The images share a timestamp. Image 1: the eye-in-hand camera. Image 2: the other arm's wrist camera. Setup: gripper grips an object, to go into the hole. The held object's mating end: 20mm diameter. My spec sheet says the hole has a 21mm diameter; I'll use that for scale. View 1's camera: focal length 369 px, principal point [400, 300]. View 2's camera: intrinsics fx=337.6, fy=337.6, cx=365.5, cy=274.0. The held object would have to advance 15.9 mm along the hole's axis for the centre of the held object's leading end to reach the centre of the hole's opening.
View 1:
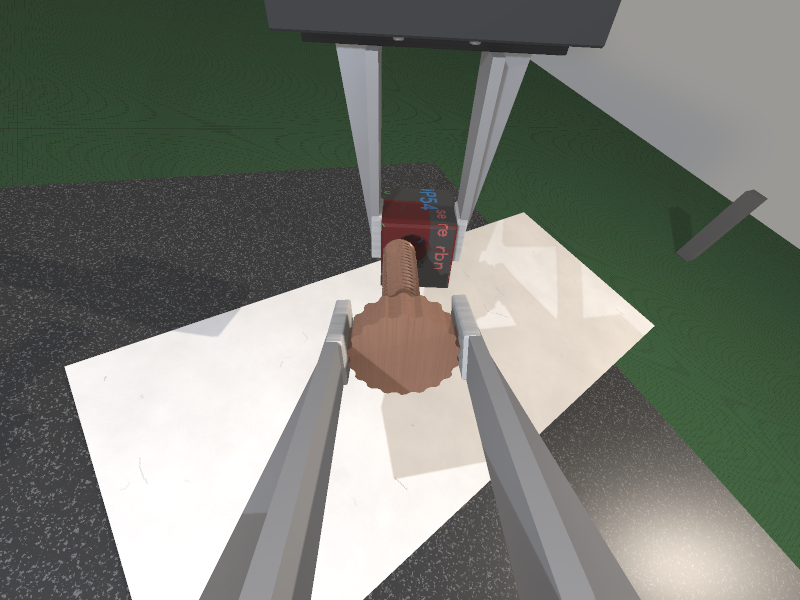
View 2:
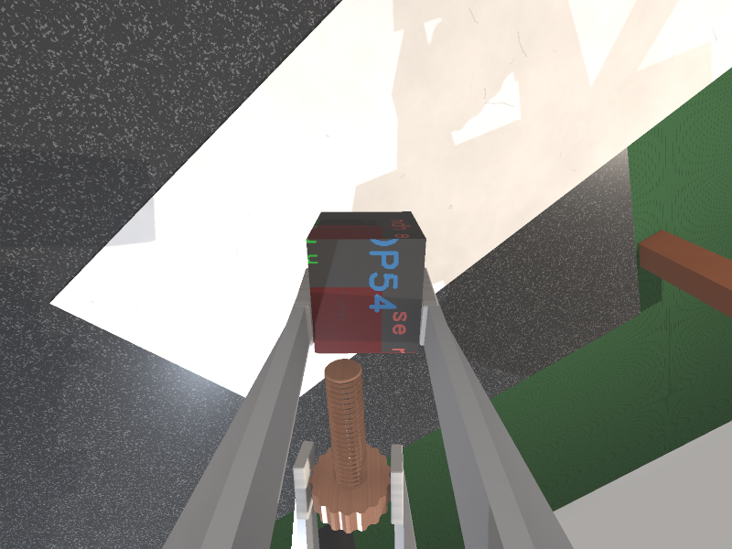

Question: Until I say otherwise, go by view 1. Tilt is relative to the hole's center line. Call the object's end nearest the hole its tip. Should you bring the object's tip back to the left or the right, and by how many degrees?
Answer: The right, 2°
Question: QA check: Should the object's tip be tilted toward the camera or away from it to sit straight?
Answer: The tip should be tilted 3° toward the camera.
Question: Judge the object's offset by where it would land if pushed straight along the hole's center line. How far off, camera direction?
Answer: 8 mm too close to the camera.
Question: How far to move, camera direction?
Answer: 8 mm away from the camera.
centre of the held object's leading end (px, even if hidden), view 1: [399, 252]
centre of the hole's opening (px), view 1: [412, 250]
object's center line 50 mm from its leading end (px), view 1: [401, 303]
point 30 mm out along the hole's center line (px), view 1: [412, 277]
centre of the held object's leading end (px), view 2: [342, 368]
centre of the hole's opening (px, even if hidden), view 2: [359, 333]
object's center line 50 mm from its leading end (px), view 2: [348, 443]
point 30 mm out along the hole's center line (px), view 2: [360, 380]
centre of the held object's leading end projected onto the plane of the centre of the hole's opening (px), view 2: [341, 342]
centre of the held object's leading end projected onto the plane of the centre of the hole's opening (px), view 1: [399, 239]
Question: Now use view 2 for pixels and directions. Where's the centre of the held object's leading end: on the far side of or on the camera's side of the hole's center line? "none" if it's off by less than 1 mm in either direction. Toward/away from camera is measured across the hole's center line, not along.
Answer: camera's side
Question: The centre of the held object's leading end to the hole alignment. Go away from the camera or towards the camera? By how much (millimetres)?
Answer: away, 8 mm
